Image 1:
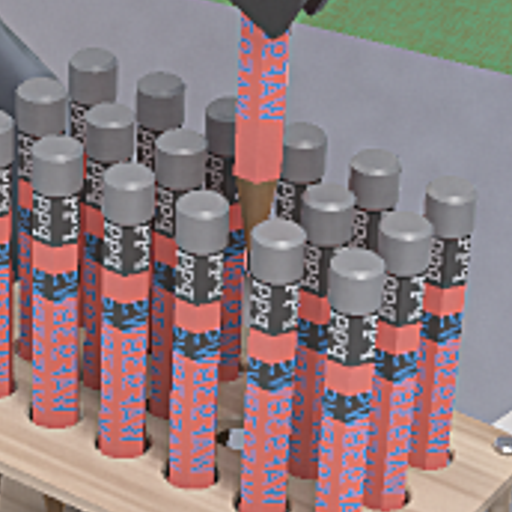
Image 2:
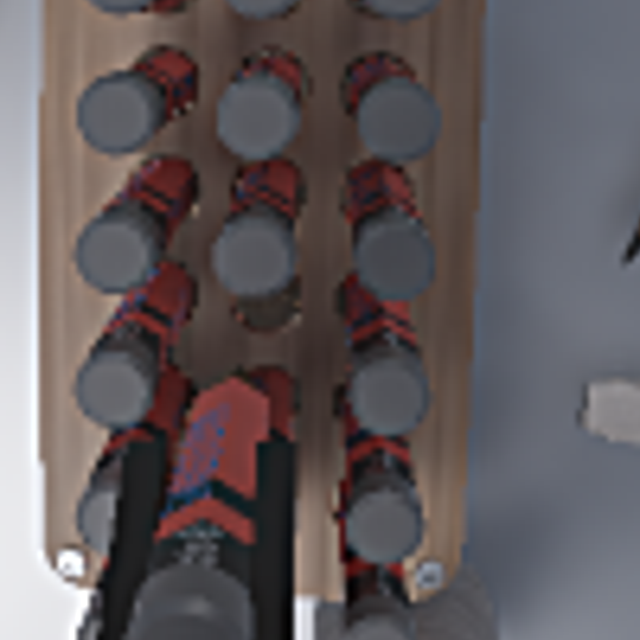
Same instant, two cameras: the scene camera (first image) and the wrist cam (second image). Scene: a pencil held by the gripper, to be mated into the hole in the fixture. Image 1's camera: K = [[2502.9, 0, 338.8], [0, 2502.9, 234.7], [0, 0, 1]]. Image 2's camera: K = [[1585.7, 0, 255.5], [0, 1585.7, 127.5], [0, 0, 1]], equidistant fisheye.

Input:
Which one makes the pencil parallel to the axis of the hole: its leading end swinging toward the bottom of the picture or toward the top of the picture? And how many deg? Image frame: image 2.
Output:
0°

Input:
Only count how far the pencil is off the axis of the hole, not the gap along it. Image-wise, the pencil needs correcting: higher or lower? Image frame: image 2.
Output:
Higher

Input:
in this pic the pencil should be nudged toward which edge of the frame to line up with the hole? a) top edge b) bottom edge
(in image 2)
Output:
a

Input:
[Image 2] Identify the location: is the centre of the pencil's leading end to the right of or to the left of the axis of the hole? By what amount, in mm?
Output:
left, 2.4 mm
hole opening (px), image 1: (240,431)
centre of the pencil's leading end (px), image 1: (252,273)
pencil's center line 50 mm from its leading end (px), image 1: (264,52)
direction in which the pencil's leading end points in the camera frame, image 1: [-0.06, 0.86, 0.51]
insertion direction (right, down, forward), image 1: [-0.06, 0.86, 0.51]
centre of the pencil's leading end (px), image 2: (241,371)
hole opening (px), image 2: (267,298)
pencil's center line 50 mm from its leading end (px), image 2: (220,478)
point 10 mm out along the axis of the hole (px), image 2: (265,310)
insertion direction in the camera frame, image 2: [0.04, -0.09, 1.00]
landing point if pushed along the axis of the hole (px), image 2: (252,312)
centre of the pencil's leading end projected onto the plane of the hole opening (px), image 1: (243,441)

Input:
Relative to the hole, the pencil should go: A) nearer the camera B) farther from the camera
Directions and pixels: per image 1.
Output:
B

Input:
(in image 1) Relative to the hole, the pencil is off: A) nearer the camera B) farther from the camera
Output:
A
